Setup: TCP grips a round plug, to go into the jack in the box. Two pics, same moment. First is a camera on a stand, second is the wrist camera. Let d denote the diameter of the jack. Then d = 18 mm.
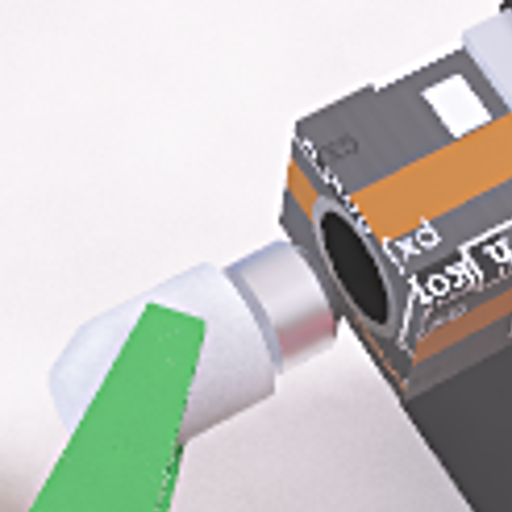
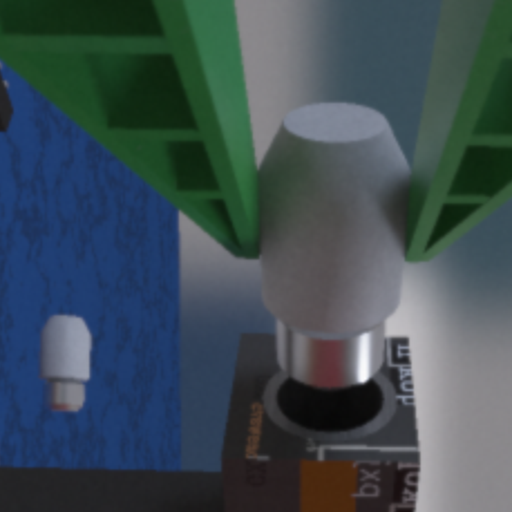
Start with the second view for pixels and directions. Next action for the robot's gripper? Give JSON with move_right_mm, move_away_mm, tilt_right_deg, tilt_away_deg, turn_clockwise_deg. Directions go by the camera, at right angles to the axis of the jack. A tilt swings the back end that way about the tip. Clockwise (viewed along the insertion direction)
{"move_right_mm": 0.2, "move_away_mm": -0.1, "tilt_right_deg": 0, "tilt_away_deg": 0, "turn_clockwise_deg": 0}
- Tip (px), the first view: (318, 285)
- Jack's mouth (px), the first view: (355, 267)
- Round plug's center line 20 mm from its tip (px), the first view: (199, 348)
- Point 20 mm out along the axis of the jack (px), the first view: (236, 329)
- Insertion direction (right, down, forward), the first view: [0.86, -0.40, 0.33]
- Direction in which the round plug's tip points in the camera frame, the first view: [0.86, -0.40, 0.33]
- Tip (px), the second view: (329, 367)
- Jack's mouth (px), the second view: (330, 397)
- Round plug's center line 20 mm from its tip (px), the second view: (332, 258)
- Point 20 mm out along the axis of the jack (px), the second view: (332, 295)
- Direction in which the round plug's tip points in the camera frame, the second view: [-0.01, 0.77, 0.64]
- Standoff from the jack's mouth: 6.1 mm
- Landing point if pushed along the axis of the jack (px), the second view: (329, 396)
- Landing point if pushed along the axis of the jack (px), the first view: (354, 267)
